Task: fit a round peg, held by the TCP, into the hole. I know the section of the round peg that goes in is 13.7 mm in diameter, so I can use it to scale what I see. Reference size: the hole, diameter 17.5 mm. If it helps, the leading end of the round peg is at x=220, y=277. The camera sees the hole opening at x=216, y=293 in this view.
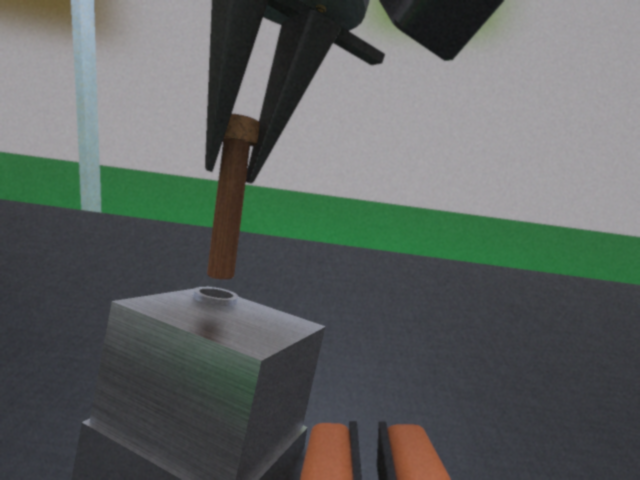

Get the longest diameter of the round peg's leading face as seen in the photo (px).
22

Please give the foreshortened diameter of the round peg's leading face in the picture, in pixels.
3

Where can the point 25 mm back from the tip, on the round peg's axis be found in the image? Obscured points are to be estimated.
x=226, y=229

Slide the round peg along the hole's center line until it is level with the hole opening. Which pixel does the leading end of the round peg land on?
x=216, y=293

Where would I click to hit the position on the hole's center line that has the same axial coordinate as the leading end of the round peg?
x=219, y=277

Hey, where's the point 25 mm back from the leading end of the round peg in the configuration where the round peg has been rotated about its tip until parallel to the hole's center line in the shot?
x=230, y=230

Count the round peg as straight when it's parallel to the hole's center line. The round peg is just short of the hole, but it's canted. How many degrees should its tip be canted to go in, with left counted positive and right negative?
+5°

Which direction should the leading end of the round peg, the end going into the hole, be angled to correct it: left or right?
left

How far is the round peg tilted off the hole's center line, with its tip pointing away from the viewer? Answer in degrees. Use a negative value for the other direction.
-3

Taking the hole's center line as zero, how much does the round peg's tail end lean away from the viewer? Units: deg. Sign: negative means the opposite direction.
+3
